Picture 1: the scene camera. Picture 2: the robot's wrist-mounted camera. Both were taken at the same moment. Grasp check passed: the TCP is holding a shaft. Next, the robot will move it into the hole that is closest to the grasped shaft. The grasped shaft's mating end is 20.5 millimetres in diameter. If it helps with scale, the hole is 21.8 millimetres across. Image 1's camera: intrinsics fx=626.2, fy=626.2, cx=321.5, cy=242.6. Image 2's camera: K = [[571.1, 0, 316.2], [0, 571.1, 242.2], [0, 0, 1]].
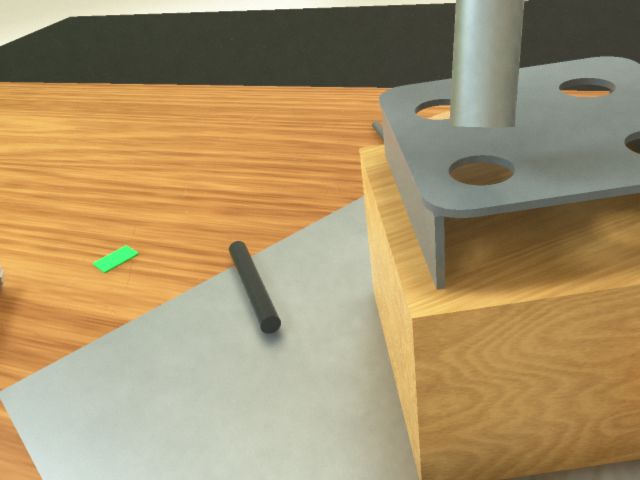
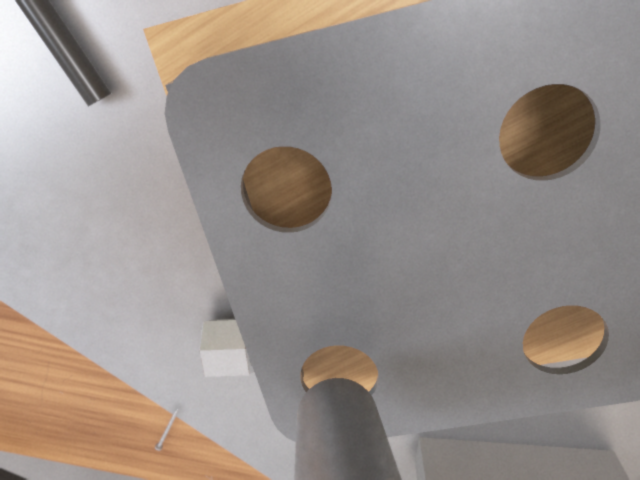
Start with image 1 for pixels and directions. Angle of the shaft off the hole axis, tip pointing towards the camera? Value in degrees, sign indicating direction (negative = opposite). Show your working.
If it were straight, the shaft would be seen about 66° from end-on
It's seen about 88° from end-on
Its back end leans 88 - 66 = 22° further from the camera, so its tip points nearer to the camera
Answer: 22

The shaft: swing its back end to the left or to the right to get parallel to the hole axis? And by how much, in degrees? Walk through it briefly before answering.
Tip at [481, 126]
30 mm back along its center line: [487, 28]
If it were straight, that would be at [483, 31]
The difference has a component of 4.8 px to the right
At about 3.4 px/mm, that's 4.8 / 3.4 = 1.4 mm
Its back end leans asin(1.4 / 30) = 3° that way, so its tip points to the left
Answer: left, 3 degrees

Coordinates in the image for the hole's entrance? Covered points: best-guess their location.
[481, 169]

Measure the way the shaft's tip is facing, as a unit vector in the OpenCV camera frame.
[-0.01, 0.97, 0.22]

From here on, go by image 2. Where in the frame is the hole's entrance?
[339, 377]

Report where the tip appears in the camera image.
[337, 417]

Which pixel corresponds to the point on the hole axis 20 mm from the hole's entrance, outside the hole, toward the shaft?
[337, 430]

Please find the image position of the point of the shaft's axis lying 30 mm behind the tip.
[345, 473]

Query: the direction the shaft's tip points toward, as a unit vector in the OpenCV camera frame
[-0.02, -0.07, 1.00]

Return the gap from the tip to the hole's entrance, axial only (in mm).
15.8 mm

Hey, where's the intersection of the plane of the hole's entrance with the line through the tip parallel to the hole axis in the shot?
[338, 377]

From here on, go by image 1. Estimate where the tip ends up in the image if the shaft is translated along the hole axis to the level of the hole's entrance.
[480, 169]

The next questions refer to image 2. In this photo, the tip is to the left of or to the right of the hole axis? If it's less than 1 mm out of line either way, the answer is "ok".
ok

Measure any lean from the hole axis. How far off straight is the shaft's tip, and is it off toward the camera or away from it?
22°, away from the camera

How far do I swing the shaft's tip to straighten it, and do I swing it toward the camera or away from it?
22°, toward the camera
